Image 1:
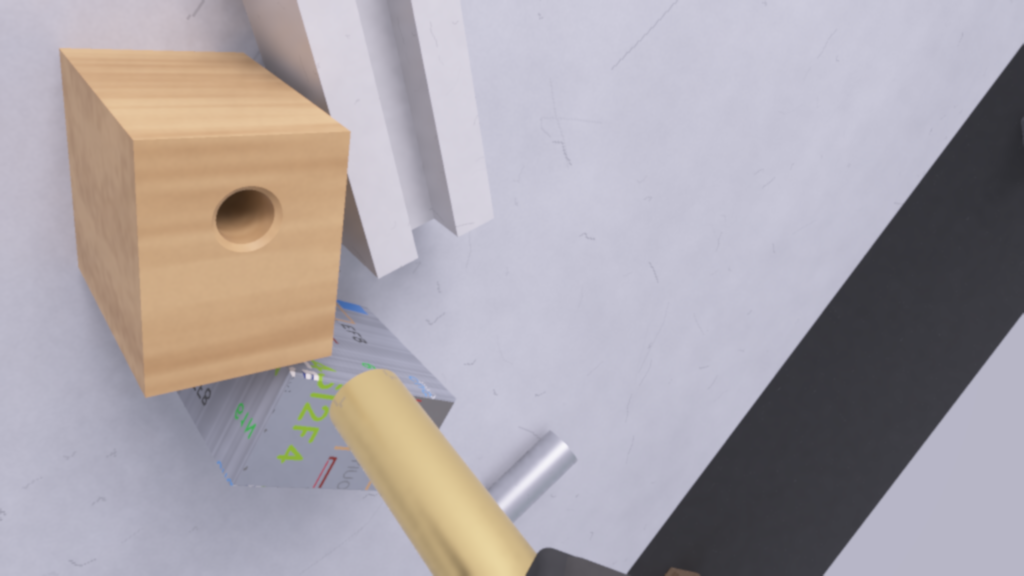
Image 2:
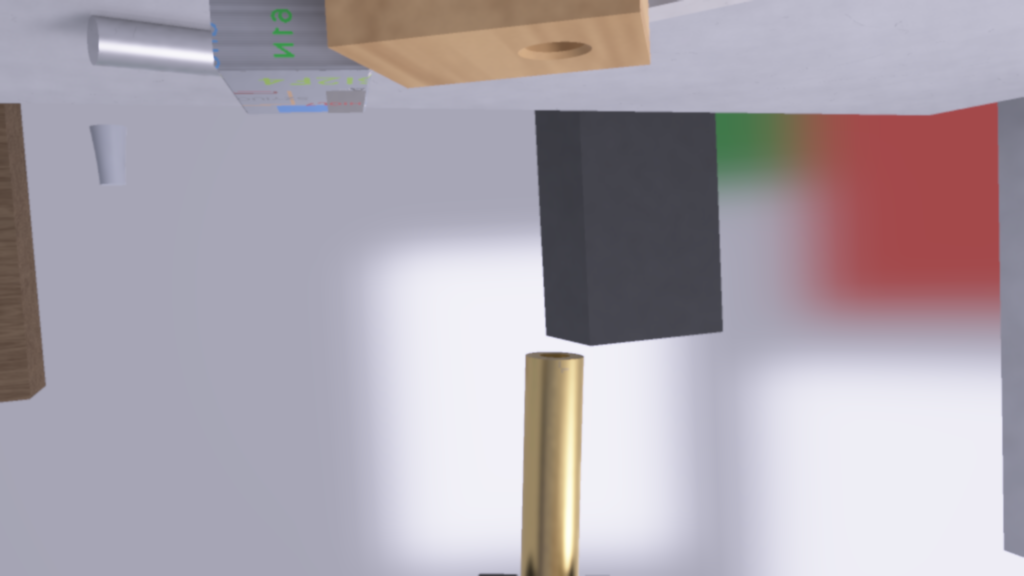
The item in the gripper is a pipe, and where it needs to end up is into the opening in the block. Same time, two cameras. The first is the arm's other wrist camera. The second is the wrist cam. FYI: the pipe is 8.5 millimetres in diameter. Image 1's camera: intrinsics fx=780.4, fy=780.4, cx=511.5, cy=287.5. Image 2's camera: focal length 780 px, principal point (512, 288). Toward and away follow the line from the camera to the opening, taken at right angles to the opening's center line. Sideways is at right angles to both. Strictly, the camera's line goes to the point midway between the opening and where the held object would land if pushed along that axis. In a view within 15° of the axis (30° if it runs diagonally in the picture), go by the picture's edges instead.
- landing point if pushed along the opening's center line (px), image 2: (539, 46)
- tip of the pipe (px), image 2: (554, 355)

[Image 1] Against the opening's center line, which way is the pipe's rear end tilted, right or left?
left

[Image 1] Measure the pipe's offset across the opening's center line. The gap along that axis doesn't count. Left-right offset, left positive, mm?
3.7 mm

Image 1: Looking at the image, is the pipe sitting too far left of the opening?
Yes
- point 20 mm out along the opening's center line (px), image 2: (561, 190)
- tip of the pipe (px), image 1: (366, 400)
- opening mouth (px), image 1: (248, 219)
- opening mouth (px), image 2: (555, 51)
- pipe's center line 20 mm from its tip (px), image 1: (462, 533)

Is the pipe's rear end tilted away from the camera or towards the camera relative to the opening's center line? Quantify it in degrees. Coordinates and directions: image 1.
away, 2.6°

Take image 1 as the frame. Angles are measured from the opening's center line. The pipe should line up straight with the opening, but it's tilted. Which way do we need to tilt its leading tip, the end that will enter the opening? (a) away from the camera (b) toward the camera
a
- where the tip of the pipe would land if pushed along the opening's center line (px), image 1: (224, 232)
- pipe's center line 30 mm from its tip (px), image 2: (549, 559)

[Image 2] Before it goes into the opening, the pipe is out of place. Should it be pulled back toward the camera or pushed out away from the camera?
Pushed out

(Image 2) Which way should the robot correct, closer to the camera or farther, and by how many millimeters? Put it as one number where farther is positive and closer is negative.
+3.1 mm
